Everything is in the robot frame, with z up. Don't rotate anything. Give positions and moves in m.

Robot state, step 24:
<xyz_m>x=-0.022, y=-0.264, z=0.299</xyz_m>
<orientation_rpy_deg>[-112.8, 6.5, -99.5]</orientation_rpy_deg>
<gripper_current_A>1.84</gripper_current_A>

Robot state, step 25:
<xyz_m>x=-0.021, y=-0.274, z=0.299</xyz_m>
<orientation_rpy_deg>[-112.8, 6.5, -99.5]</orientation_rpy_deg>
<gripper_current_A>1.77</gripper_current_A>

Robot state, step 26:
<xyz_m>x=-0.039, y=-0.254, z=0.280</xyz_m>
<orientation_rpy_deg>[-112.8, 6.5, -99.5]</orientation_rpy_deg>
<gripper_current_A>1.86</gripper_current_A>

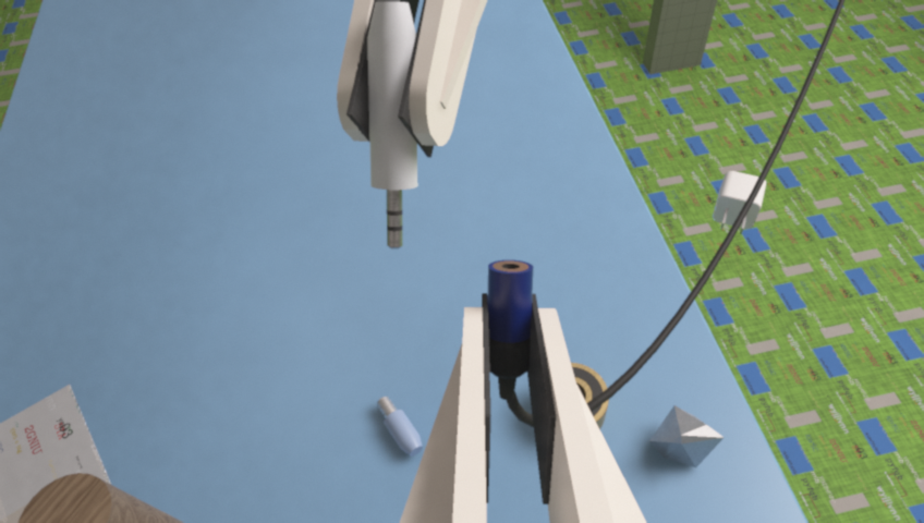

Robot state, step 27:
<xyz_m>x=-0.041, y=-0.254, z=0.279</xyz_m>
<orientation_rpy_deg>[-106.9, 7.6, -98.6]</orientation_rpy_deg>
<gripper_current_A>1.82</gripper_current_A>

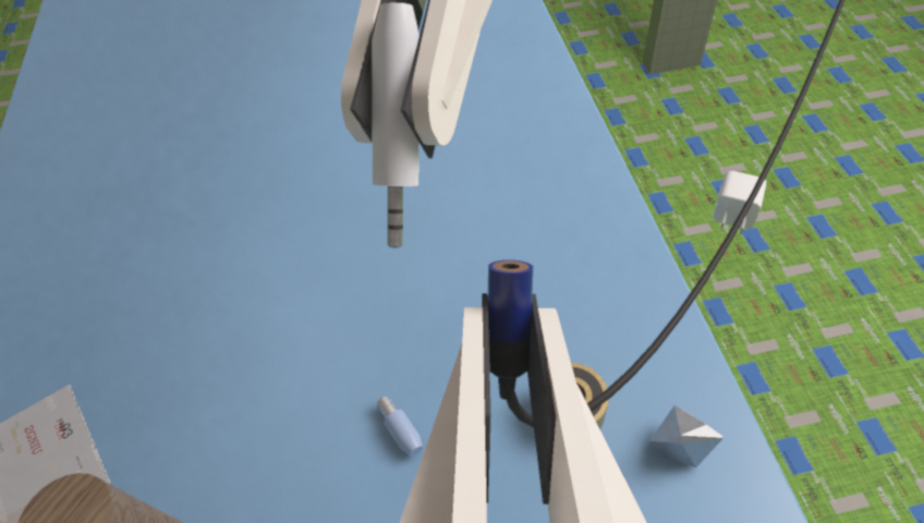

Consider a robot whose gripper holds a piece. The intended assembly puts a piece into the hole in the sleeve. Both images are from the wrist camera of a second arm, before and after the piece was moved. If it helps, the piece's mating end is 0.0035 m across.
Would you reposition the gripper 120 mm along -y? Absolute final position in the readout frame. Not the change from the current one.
x=-0.041, y=-0.374, z=0.279
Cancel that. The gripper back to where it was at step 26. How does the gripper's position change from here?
x=0.002, y=0.000, z=0.001
